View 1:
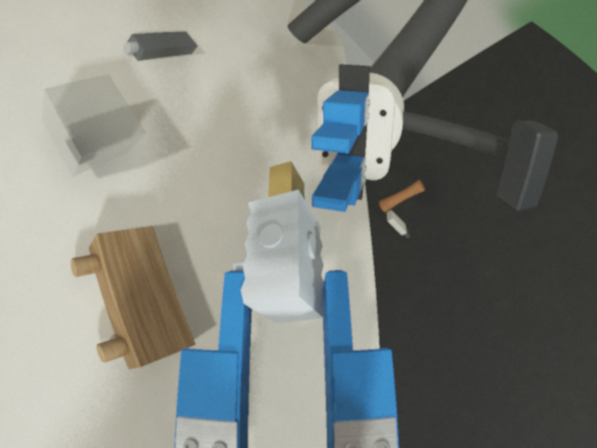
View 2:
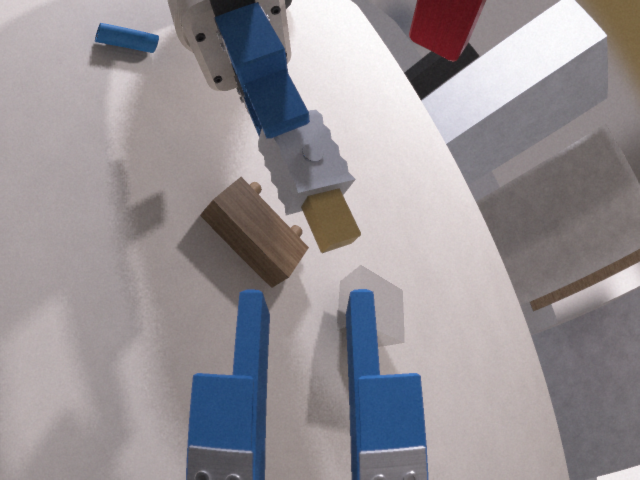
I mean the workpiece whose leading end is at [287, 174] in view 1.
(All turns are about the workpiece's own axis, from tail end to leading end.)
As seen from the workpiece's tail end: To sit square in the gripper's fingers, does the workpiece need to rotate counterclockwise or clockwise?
Clockwise
